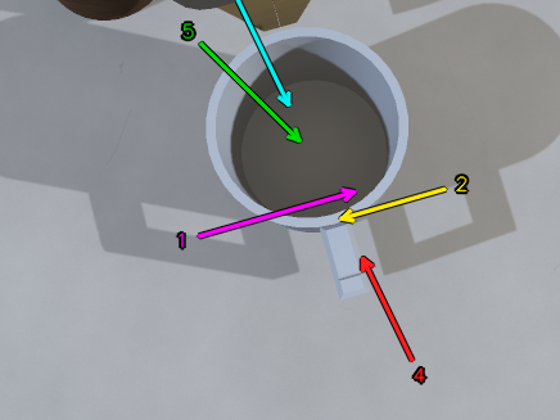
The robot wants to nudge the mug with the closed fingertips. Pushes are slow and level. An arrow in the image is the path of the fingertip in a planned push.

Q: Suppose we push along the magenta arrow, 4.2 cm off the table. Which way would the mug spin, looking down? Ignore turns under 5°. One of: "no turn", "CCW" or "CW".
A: CCW
